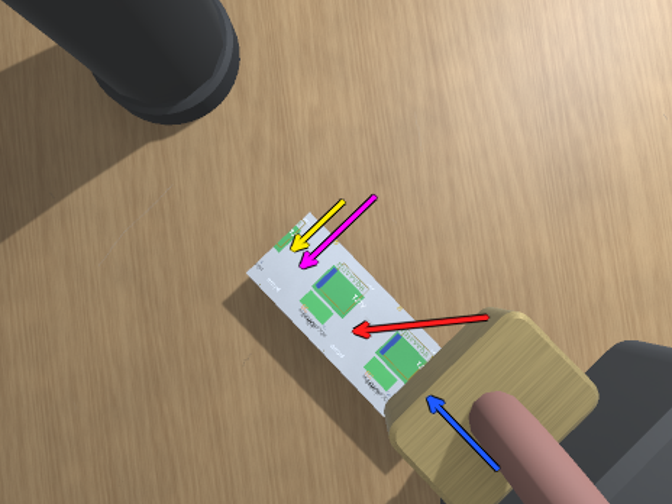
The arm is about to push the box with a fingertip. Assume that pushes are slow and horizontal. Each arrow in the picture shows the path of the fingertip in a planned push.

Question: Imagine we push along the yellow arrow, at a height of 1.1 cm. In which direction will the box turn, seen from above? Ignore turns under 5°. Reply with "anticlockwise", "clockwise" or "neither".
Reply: anticlockwise
